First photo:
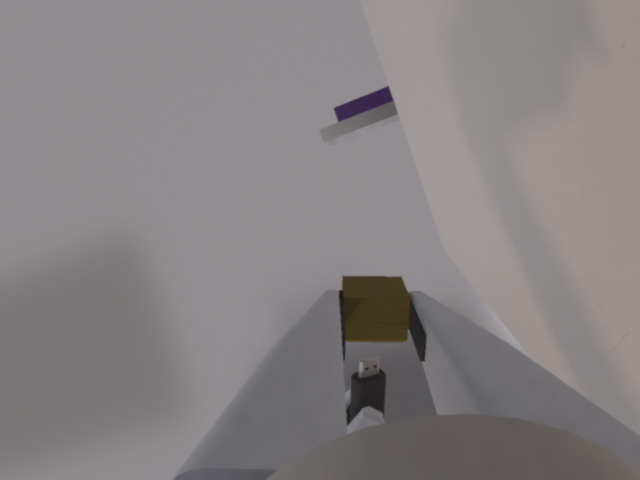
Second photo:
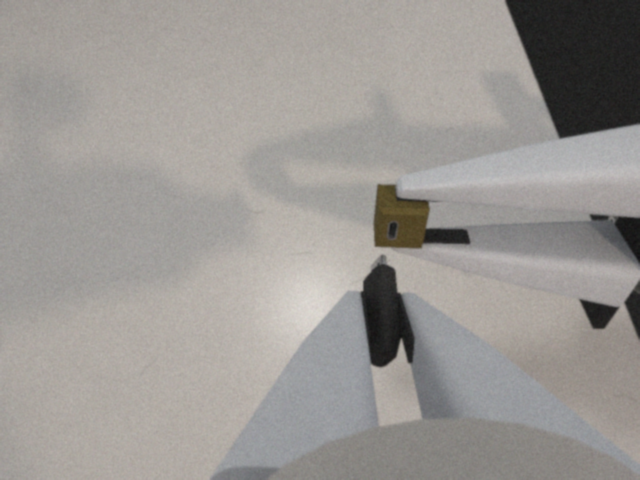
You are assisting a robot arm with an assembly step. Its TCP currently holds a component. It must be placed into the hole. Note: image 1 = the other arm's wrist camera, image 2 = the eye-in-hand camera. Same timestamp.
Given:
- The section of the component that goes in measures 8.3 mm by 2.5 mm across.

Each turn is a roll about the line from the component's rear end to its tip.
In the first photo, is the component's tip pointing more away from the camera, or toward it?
Toward

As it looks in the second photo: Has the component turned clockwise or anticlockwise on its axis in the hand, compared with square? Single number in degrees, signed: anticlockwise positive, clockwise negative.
-28

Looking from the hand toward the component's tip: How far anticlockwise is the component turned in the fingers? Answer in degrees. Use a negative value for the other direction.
-28

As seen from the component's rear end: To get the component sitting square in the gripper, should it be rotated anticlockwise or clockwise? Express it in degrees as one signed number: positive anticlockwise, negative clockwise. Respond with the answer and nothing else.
+28

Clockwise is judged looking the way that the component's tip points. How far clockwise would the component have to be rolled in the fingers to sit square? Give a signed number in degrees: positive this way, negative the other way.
-28
